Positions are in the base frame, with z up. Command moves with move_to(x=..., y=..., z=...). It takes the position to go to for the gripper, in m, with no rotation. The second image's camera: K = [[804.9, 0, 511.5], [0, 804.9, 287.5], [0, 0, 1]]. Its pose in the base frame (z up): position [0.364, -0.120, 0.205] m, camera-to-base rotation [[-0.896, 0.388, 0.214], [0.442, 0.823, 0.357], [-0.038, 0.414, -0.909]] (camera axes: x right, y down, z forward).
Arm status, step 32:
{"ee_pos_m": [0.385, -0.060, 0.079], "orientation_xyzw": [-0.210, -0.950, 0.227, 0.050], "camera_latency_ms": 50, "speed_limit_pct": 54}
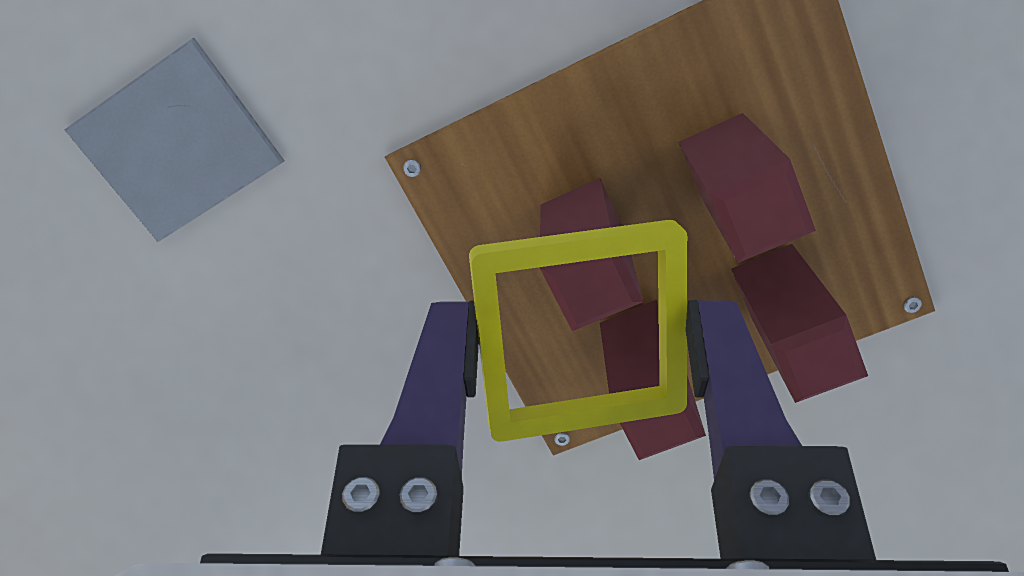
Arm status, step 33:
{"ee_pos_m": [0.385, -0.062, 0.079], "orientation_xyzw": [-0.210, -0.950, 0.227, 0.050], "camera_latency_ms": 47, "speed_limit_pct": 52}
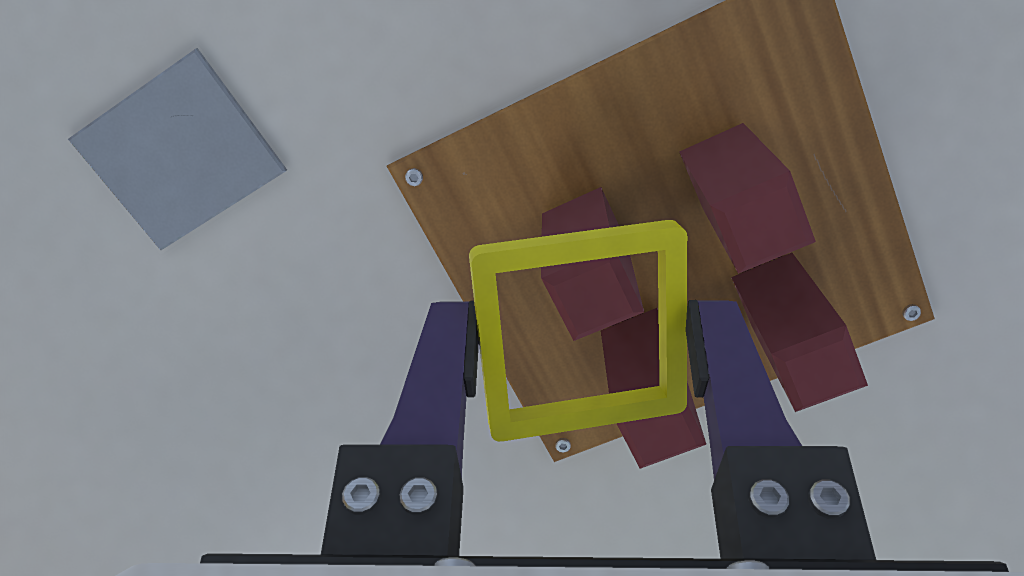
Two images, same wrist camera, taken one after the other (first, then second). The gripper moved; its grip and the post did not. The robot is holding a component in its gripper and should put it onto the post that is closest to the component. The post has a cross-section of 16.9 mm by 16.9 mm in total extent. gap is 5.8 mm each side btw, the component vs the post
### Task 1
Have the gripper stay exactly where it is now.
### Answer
move_to(x=0.385, y=-0.062, z=0.079)
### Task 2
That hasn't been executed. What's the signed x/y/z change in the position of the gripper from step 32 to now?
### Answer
[0.000, -0.002, 0.000]
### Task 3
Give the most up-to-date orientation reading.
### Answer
[-0.210, -0.950, 0.227, 0.050]
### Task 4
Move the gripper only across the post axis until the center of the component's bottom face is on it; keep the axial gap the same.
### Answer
move_to(x=0.385, y=-0.052, z=0.079)
